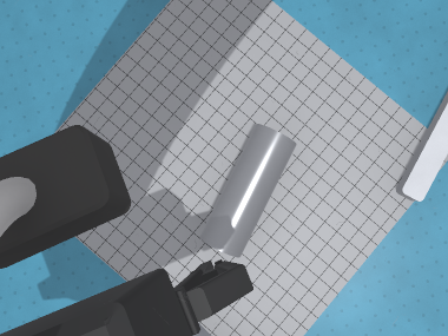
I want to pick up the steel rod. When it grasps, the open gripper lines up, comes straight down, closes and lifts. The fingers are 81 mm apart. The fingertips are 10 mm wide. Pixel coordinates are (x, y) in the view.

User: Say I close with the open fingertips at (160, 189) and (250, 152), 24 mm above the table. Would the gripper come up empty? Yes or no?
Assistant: Yes
